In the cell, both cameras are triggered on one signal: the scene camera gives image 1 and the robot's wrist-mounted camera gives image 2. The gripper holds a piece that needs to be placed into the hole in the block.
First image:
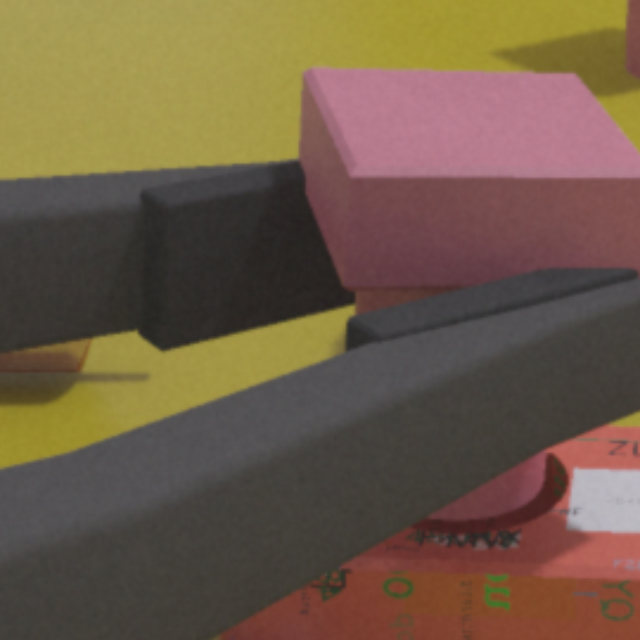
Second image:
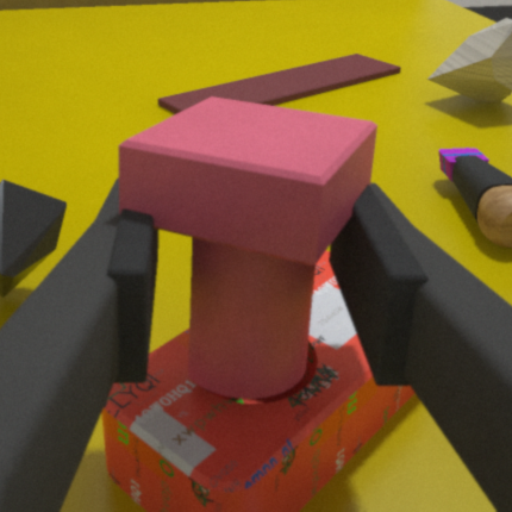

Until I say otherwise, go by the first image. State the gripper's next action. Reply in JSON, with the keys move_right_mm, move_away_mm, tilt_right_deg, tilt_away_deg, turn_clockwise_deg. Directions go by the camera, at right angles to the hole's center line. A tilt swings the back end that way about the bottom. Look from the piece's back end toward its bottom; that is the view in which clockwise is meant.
{"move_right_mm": 2.7, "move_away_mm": -0.5, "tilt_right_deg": -5, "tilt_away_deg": -1, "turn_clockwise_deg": 19}
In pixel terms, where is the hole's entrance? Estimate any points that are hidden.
(465, 479)
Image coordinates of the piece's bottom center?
(445, 470)
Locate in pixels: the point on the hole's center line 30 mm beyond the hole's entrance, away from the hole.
(462, 282)
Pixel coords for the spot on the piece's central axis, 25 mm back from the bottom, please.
(459, 305)
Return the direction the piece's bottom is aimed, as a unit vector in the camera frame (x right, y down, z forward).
[-0.13, 0.90, 0.41]
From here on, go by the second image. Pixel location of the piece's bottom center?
(243, 357)
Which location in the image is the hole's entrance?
(251, 356)
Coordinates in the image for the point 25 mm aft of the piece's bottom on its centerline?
(249, 254)
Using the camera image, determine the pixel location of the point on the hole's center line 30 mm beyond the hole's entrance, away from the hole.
(254, 239)
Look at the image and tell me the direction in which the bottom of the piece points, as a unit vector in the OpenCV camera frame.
[-0.04, 0.94, 0.35]
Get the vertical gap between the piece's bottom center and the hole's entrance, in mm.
1.4
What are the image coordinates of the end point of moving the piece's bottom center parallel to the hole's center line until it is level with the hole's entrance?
(243, 362)
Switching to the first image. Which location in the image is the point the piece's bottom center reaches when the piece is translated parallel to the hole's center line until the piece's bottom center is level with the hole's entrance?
(445, 478)
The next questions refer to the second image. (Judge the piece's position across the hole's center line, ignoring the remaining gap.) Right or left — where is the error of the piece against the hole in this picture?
Left
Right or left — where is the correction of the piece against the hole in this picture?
Right
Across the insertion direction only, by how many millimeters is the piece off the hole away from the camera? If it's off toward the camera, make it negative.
-2.0 mm
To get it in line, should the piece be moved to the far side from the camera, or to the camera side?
To the far side from the camera, 2.0 mm.
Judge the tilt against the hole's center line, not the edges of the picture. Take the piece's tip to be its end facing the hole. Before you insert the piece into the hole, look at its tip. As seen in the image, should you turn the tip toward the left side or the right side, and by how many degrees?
The right side, 2 degrees
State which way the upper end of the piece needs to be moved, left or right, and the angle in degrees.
Left, 2 degrees
